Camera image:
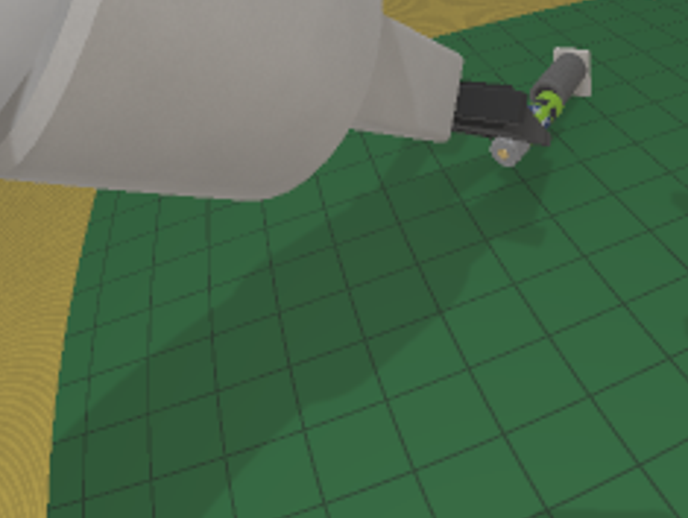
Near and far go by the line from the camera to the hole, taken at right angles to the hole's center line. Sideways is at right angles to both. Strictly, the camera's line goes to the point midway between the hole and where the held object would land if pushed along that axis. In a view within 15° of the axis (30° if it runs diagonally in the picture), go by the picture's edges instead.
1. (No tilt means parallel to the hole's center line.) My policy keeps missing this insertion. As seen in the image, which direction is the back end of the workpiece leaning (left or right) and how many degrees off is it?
Left, 3 degrees
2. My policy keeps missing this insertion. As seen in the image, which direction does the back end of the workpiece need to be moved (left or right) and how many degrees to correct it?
Right, 3 degrees
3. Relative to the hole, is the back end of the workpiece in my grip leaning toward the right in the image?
No
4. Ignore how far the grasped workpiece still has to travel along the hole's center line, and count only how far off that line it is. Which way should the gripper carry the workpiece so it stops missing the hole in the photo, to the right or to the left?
It should carry it to the left.
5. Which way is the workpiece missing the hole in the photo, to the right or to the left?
It's missing it to the right.
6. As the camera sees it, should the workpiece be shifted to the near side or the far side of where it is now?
the far side
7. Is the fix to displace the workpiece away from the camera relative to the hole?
Yes
